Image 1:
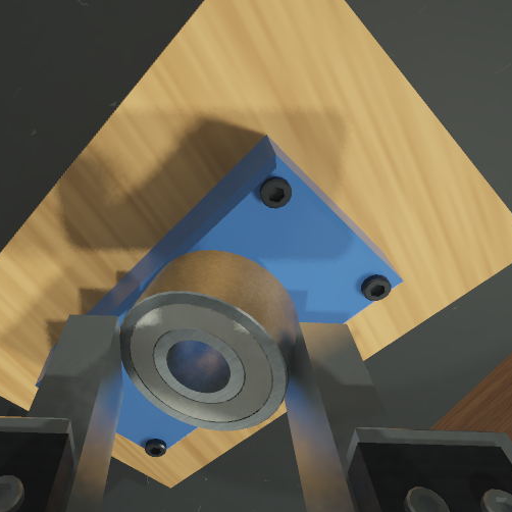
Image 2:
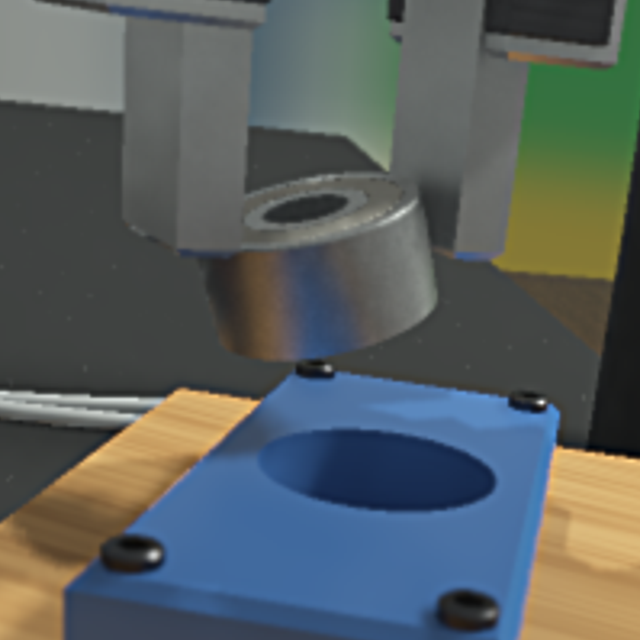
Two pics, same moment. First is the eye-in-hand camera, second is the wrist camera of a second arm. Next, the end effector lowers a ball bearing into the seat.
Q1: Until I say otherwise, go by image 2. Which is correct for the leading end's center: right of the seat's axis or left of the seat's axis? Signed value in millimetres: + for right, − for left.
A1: -9.1

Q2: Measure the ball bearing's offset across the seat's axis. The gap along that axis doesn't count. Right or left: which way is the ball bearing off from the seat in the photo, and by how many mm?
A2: Left, 9.1 mm

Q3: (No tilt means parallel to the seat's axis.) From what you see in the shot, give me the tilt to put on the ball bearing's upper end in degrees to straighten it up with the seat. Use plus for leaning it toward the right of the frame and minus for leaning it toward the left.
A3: 16°

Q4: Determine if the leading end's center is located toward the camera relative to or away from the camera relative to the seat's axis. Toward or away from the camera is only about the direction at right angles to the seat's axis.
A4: away

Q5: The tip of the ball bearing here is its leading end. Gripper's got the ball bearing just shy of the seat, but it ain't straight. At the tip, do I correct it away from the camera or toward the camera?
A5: Toward
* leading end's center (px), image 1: (220, 318)
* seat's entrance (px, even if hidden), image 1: (207, 342)
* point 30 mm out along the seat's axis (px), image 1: (208, 437)
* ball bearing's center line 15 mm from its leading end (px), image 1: (198, 365)
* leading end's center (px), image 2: (327, 313)
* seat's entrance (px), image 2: (378, 467)
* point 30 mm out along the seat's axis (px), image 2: (400, 247)
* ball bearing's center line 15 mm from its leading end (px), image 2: (306, 212)
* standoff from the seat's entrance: 16.4 mm
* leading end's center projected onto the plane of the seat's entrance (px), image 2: (319, 419)
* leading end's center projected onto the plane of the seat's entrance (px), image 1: (218, 276)
